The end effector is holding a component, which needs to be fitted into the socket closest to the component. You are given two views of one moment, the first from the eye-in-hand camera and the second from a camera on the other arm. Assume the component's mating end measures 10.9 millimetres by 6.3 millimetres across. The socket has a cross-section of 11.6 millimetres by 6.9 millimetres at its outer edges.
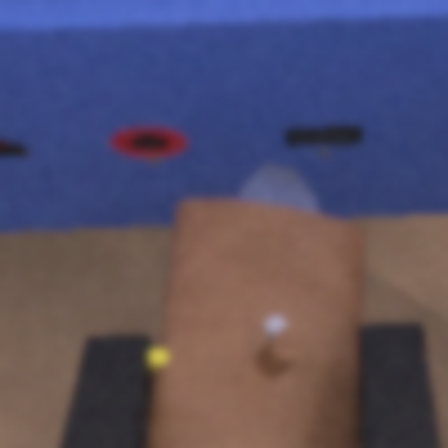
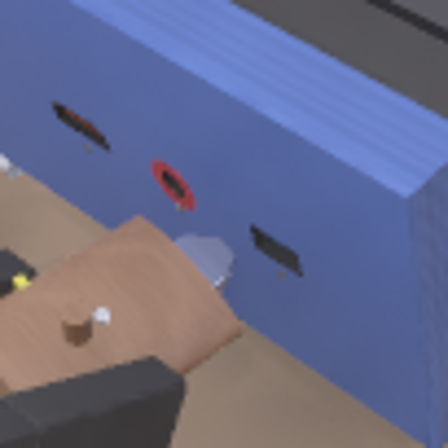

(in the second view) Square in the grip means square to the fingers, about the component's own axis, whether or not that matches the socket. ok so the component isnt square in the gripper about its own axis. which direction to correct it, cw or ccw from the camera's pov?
ccw
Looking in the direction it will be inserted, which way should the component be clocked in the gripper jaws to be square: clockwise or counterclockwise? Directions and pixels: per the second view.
Counterclockwise
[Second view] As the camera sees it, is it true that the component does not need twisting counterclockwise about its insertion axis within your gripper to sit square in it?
No
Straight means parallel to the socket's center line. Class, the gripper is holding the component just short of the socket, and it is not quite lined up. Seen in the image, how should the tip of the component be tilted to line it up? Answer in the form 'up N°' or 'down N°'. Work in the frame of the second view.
up 6°
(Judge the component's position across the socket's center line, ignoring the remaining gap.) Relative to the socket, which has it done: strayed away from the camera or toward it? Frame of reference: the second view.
away
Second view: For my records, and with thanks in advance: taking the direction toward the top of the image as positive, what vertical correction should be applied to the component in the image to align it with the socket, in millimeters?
-6 mm
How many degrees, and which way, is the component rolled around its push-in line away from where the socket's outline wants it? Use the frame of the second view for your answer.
19° clockwise.
